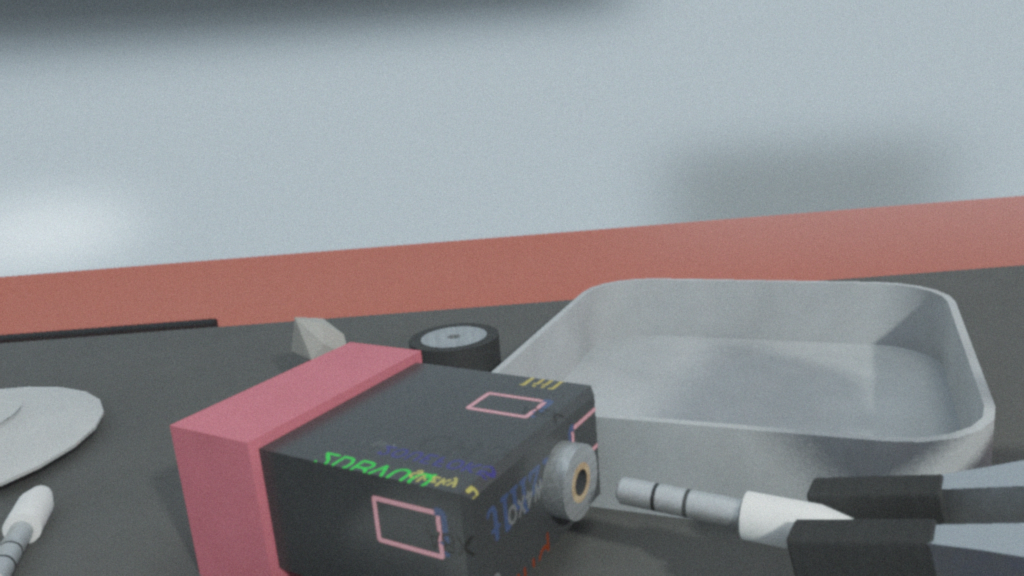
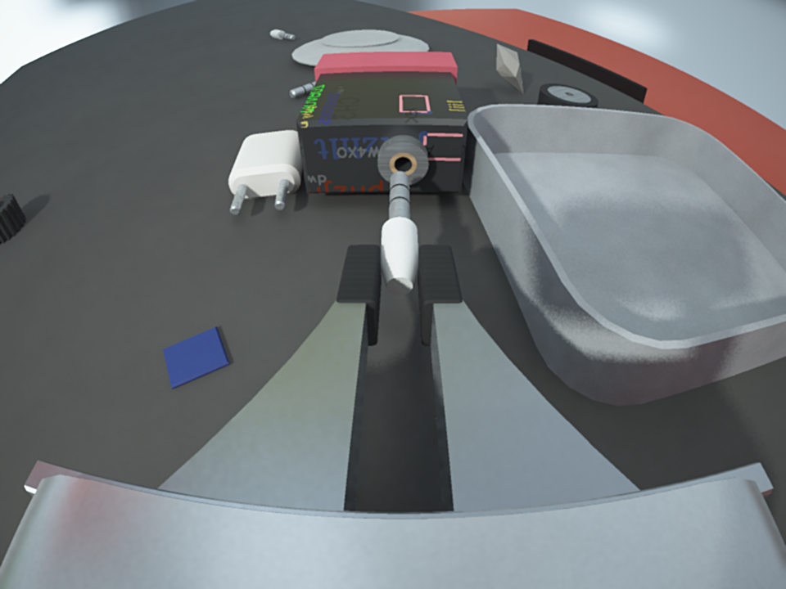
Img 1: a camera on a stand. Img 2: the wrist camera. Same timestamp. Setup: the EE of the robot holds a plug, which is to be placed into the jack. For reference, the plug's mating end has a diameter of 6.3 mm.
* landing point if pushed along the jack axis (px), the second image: x=399, y=162
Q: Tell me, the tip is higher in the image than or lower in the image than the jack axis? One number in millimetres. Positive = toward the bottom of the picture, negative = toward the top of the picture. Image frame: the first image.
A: 0.0
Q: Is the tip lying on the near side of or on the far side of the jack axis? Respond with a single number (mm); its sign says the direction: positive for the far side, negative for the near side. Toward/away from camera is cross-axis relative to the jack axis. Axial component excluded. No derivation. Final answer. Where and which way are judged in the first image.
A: -1.5
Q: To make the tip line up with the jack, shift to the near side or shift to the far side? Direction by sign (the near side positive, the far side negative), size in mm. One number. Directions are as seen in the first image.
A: -1.5
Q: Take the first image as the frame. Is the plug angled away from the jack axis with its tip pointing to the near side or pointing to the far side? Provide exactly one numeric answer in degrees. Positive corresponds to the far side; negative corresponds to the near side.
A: 0
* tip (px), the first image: x=619, y=489
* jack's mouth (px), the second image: x=403, y=164
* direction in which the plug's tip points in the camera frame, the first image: [-0.86, -0.06, 0.51]
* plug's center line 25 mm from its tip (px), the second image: x=399, y=220
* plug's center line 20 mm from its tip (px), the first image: x=701, y=506
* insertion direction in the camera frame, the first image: [-0.86, -0.06, 0.51]
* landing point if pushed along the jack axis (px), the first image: x=578, y=481
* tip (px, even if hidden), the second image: x=399, y=177
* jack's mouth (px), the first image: x=581, y=482
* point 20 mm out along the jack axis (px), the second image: x=403, y=194
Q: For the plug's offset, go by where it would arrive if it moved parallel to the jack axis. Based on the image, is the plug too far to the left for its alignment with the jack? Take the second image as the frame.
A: Yes
